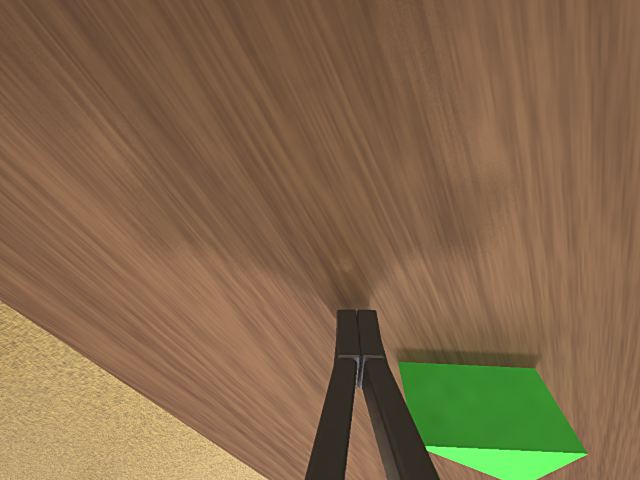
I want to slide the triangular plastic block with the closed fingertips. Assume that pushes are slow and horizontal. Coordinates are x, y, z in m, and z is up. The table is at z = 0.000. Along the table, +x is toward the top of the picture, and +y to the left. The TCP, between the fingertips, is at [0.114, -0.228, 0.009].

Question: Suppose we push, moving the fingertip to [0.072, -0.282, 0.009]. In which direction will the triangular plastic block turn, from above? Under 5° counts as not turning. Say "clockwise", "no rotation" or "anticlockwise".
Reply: anticlockwise
